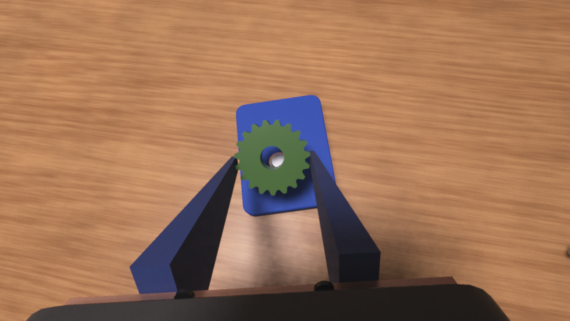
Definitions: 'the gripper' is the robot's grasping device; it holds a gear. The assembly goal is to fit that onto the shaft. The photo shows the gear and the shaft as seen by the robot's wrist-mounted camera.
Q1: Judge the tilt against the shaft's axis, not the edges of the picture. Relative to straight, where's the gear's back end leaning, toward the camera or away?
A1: It's leaning toward the camera.
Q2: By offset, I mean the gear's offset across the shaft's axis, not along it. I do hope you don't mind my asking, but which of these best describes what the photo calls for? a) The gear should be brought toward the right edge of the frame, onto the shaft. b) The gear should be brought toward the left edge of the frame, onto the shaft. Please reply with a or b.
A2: a
